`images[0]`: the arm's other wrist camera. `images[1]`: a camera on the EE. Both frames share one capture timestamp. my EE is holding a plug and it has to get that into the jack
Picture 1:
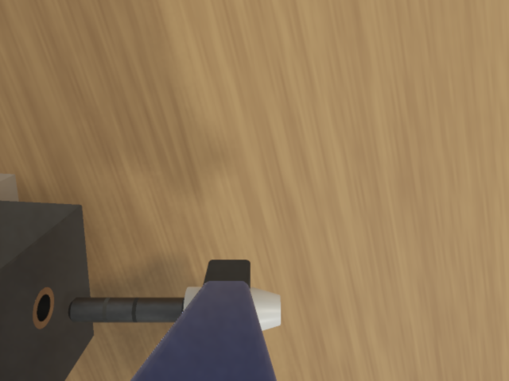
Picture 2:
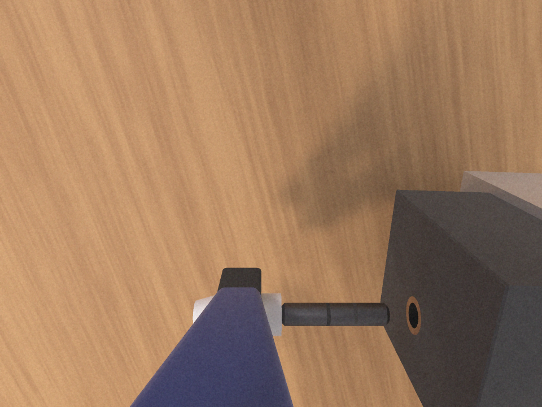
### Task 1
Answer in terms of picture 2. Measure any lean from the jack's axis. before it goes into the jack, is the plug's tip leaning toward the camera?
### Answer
yes
